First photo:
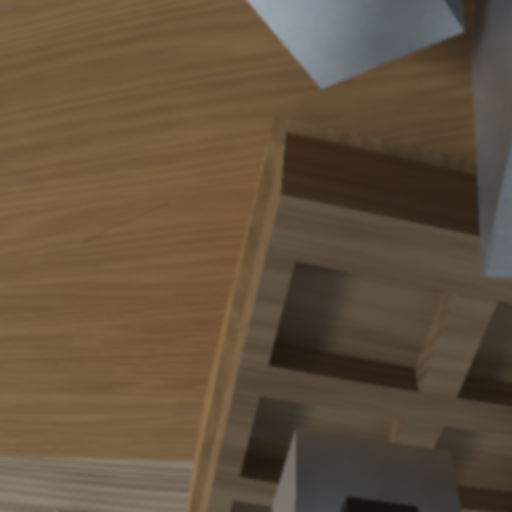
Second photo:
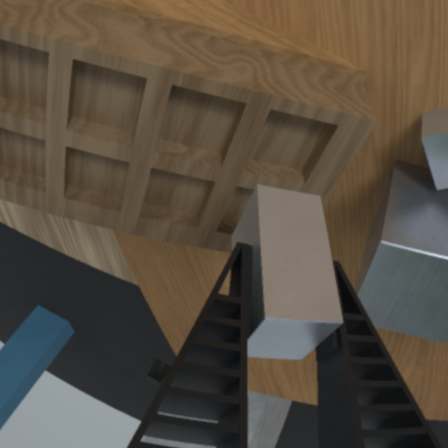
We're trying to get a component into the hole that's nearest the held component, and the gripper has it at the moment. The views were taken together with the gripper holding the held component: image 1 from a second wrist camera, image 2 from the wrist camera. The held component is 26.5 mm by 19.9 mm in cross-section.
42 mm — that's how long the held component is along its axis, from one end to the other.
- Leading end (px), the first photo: [359, 479]
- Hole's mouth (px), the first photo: [360, 331]
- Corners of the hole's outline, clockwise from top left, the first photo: [295, 261], [458, 293], [418, 392], [267, 365]
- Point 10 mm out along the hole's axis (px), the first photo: [363, 362]
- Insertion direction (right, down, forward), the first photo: [-0.04, -0.48, 0.87]
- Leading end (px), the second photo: [274, 216]
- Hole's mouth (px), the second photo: [289, 149]
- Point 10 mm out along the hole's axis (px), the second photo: [291, 169]
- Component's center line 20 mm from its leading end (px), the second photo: [279, 270]
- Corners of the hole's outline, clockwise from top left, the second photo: [270, 109], [338, 125], [304, 184], [242, 172]
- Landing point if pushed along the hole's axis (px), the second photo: [268, 145]
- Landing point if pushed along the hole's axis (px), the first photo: [351, 361]
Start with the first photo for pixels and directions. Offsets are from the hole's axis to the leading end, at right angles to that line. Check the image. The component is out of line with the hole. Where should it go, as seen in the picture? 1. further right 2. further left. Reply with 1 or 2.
1
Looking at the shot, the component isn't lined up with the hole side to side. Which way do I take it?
Right
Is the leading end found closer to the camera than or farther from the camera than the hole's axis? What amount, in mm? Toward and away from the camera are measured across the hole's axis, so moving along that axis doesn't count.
7.6 mm farther
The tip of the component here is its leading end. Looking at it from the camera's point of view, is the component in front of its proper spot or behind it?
behind
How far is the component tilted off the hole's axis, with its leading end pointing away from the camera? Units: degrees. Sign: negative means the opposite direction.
0
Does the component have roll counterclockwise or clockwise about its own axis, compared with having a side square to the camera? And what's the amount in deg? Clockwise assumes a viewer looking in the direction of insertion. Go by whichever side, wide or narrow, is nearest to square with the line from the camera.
18 degrees clockwise
